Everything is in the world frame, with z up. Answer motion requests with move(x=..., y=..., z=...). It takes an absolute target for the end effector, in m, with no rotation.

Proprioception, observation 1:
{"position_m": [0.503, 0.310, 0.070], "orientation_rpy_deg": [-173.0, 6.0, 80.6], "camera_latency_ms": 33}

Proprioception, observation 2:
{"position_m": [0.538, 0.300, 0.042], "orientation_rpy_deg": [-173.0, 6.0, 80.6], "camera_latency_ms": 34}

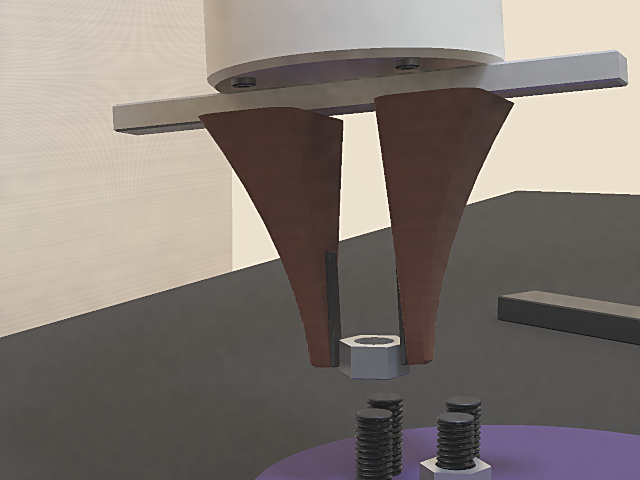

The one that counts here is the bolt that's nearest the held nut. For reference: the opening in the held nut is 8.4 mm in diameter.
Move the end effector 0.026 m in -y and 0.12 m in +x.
move(x=0.658, y=0.274, z=0.042)
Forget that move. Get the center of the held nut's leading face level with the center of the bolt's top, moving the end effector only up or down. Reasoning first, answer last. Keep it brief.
Now at [0.538, 0.300, 0.042]
Move by [0.000, 0.000, -0.008]
x: 0.538 + 0.000 = 0.538
y: 0.300 + 0.000 = 0.300
z: 0.042 - 0.008 = 0.034
Answer: move(x=0.538, y=0.300, z=0.034)
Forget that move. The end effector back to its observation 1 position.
move(x=0.503, y=0.310, z=0.070)
